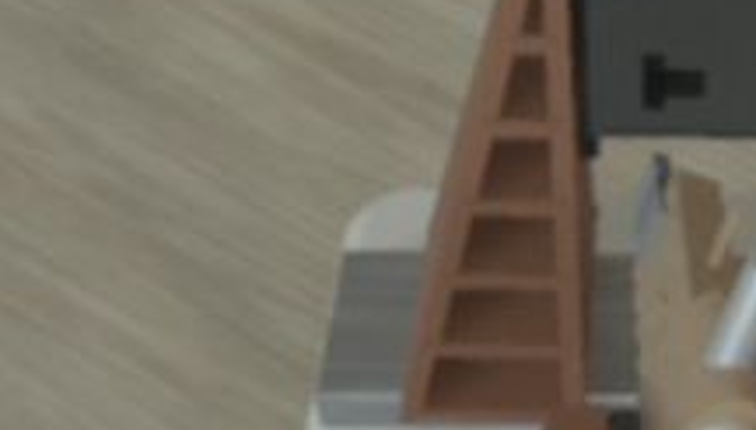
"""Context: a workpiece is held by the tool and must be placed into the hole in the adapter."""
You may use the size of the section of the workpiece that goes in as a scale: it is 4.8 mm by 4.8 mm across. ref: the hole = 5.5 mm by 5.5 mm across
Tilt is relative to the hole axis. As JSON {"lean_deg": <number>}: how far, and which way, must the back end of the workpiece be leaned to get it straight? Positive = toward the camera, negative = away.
{"lean_deg": -4}
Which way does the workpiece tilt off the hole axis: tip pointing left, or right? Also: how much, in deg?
left, 4°
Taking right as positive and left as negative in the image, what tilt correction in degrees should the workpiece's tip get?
4°
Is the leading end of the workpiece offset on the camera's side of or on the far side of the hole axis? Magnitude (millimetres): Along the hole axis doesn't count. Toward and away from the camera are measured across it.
far side, 2.5 mm
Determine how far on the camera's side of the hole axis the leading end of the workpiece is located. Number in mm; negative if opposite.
-2.5
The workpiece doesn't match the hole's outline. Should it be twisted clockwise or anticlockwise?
anticlockwise
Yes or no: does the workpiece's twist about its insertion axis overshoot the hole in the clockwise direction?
Yes
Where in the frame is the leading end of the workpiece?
(671, 183)
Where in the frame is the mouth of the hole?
(673, 83)
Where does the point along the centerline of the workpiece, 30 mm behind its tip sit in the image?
(694, 389)
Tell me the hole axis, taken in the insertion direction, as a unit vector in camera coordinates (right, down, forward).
[-0.02, -0.57, 0.82]
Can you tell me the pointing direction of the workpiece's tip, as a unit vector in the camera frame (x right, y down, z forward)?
[-0.09, -0.51, 0.85]
